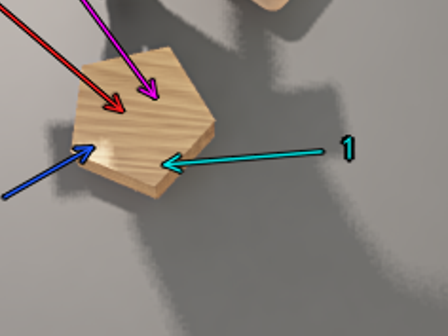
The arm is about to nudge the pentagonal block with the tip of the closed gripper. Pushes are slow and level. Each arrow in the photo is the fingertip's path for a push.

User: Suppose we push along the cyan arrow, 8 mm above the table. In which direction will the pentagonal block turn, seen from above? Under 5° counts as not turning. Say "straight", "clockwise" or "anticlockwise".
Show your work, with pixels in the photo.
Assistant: The push goes from (321, 151) to (164, 164).
In the photo, it goes mostly left.
The center of mass is at (140, 122).
The push's line passes below the center of mass.
Pushing left, below the center of mass, turns it clockwise.
Answer: clockwise
